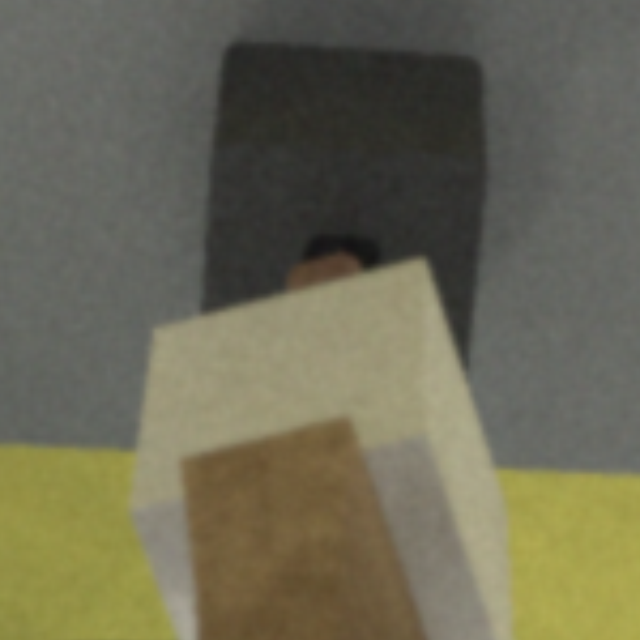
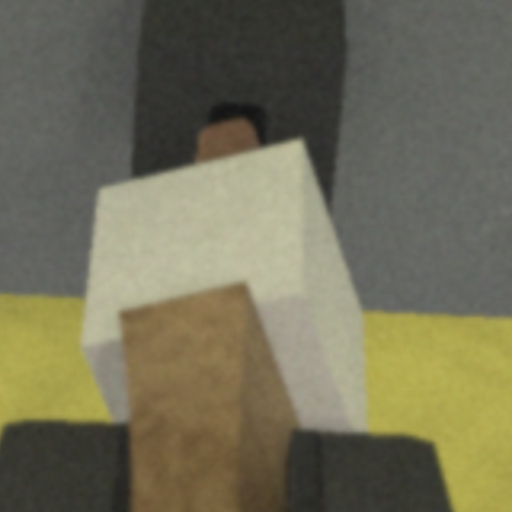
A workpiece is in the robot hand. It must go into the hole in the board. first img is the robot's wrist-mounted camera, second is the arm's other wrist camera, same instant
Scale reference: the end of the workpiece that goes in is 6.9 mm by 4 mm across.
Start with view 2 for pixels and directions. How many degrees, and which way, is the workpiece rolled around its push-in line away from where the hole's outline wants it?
21° counterclockwise.

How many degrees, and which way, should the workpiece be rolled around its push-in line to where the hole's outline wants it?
21° clockwise.

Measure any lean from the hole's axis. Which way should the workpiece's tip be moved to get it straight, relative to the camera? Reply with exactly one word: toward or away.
away
